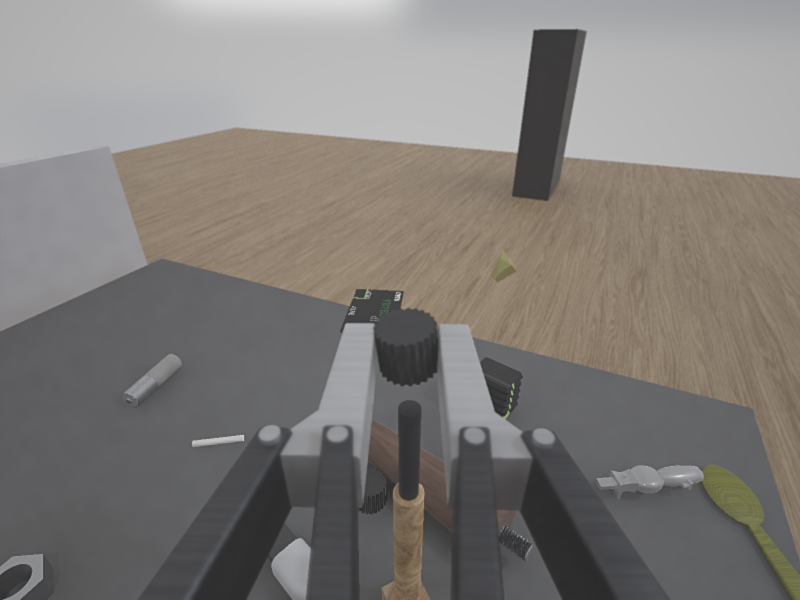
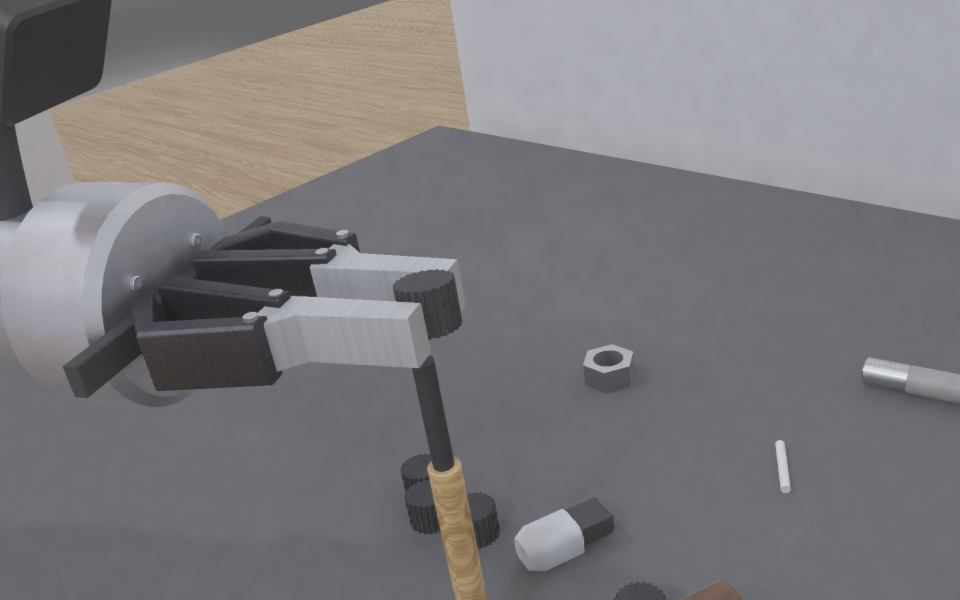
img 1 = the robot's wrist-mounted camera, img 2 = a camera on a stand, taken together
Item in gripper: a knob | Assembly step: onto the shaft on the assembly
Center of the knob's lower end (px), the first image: (409, 365)
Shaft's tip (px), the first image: (409, 408)
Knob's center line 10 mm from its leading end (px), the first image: (406, 341)
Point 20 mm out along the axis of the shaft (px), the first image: (410, 360)
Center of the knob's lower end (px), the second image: (432, 327)
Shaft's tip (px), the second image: (422, 361)
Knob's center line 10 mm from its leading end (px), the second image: (426, 298)
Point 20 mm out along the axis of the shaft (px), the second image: (411, 308)
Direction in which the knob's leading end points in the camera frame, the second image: [0.16, 0.92, 0.37]
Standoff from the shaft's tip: 13.5 mm
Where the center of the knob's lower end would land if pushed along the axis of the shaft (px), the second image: (439, 362)
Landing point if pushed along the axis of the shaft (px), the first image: (409, 395)
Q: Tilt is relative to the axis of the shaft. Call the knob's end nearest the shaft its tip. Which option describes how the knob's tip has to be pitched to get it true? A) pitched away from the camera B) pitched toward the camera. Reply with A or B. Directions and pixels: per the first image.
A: B
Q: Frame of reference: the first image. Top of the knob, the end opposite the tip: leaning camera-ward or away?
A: Camera-ward
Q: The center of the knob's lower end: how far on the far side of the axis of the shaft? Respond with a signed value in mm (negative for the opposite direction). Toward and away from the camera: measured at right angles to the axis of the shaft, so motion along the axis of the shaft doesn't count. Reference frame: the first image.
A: 6.0
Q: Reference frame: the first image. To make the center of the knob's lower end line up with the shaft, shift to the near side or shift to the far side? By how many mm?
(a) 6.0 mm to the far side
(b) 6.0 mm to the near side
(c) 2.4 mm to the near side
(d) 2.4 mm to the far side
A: b
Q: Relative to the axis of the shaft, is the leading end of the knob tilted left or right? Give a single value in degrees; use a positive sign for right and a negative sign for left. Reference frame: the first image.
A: 6
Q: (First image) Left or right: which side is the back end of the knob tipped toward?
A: Left
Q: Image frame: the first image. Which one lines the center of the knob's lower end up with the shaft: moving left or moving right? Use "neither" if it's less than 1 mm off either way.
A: neither
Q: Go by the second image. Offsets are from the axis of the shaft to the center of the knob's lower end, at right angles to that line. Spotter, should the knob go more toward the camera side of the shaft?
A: No
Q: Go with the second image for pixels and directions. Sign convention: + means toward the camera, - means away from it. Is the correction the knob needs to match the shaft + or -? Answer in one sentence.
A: The correction is -.
